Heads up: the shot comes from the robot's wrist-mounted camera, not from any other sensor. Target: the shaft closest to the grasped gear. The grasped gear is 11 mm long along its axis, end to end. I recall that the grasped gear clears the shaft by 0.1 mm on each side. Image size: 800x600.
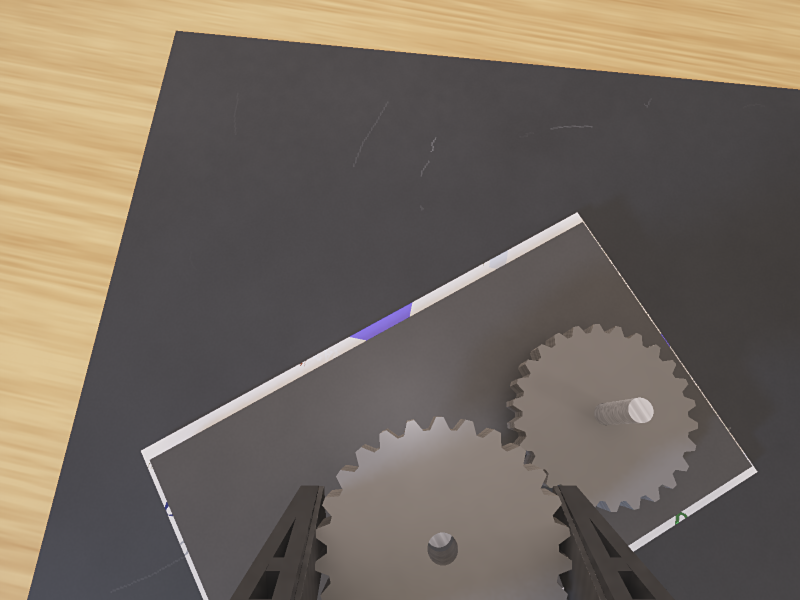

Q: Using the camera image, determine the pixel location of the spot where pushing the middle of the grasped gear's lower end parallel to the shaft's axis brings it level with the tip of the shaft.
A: [438, 533]
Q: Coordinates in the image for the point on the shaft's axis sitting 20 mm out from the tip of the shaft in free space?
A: [444, 551]
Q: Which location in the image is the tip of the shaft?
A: [438, 533]
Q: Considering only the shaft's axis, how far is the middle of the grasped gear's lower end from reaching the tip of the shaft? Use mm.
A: Hard to tell when looking along the axis: about 0 to 9 mm. A side view would settle it.
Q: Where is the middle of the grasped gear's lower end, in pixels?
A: [439, 536]
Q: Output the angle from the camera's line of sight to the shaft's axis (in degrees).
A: 10.0°
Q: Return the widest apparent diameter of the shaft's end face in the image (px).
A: 28 px
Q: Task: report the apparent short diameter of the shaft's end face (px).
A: 26 px
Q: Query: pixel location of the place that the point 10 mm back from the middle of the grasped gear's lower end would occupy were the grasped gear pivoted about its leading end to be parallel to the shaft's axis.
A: [442, 545]
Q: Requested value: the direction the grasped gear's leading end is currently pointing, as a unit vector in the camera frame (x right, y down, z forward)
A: [0.01, 0.20, 0.98]
